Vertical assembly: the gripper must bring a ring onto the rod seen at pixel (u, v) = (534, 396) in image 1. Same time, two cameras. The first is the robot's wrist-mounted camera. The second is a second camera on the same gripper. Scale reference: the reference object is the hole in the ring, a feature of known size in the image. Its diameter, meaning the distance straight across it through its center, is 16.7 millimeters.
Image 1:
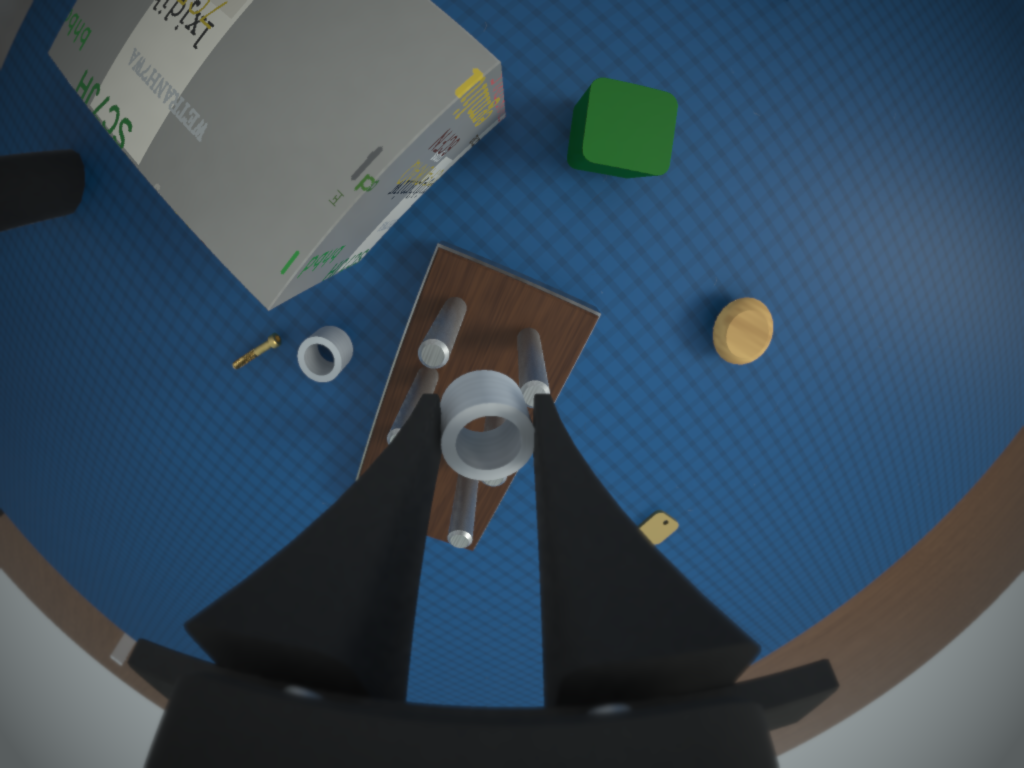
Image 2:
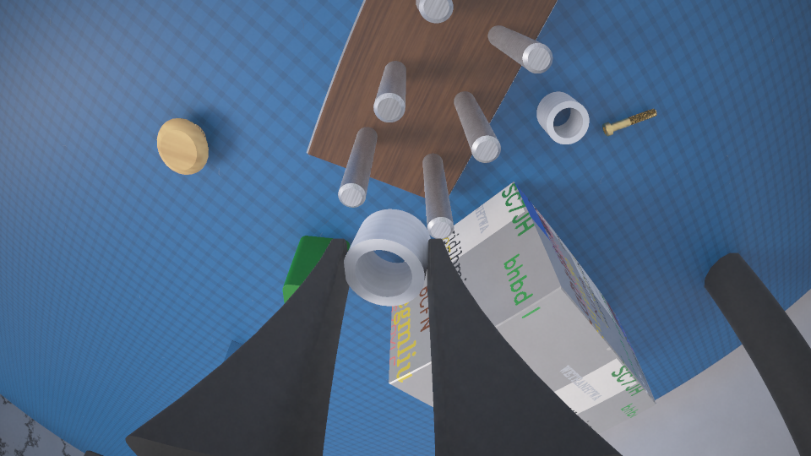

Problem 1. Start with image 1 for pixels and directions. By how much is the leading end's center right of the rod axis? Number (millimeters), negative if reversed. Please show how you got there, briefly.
Leading end at x=482, y=407, rod at x=534, y=396
Gap along the axis ≈ 18.8 mm
Pushed straight on, it lands at x=485, y=380
Its miss has a component of 49.2 px left
Scale that way ≈ 3.11 px/mm
Offset = 49.2 / 3.11 = 15.8 mm
=> -15.8
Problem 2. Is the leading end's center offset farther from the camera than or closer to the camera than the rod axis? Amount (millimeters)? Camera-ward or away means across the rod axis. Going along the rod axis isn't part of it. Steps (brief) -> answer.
Image 1: leading end at x=482, y=407, rod at x=534, y=396
Image 2: leading end at x=394, y=241, rod at x=351, y=197
Let g be the gap along the axis, d the offset away from image 1's camera, and s the offset to the right in image 1
s ≈ -15.8 mm
In image 1 it looks 1.6 mm out along the axis: 0.43 g + 0.89 d + 0.11 s = 1.6
In image 2 it looks 10.4 mm out along the axis: 0.52 g - 0.82 d + 0.24 s = 10.4
Solving: g = 18.8 mm, d = -5.4 mm
=> 5.4 mm closer
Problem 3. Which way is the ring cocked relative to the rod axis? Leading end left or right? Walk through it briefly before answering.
Leading end at x=482, y=407
10 mm back along its center line: x=485, y=426
If it were straight, that would be at x=480, y=424
The difference has a component of 5.7 px right
At about 3.8 px/mm, that's 5.7 / 3.8 = 1.5 mm
Its rear end leans asin(1.5 / 10) = 9° that way, so its leading end points left
=> Left
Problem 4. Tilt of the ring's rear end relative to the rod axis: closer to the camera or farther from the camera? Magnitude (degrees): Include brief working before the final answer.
If it were straight, the ring would be seen about 27° from end-on
It's seen about 32° from end-on
Its rear end leans 32 - 27 = 5° farther from the camera, so its leading end points closer to the camera
=> 5° farther
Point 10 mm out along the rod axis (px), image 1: x=536, y=410
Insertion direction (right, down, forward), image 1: [0.00, -0.41, 0.91]
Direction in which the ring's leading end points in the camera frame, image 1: [-0.15, -0.47, 0.87]
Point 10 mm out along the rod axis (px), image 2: x=347, y=212
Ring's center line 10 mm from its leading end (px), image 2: x=388, y=259
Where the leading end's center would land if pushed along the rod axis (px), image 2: x=396, y=210
